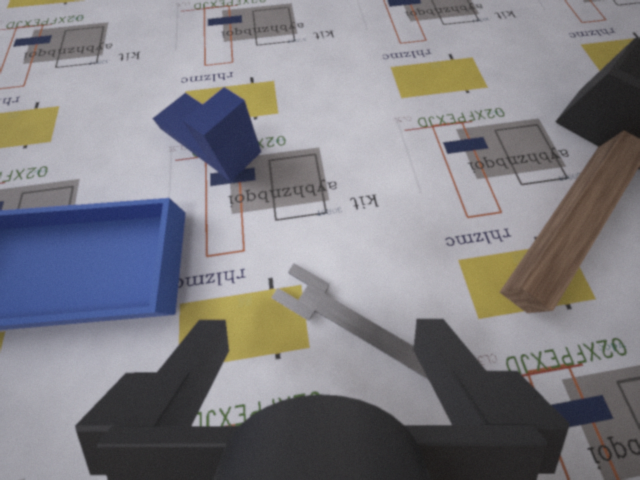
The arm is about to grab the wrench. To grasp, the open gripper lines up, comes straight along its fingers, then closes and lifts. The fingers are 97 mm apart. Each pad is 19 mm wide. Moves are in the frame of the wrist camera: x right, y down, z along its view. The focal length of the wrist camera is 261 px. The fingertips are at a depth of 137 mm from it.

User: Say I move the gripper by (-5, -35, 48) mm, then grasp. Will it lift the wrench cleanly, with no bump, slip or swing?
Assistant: No

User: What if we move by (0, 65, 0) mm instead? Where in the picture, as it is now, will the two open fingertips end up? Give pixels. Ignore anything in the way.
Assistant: (228, 457) and (413, 456)
